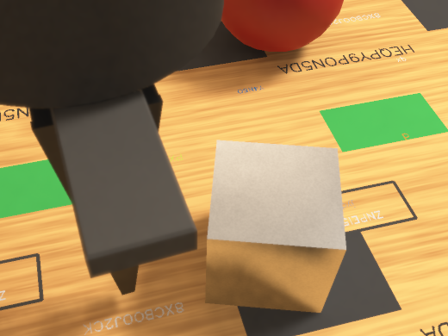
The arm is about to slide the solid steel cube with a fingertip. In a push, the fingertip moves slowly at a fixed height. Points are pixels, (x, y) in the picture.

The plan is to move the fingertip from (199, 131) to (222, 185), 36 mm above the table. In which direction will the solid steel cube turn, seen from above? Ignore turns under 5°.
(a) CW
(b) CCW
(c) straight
b
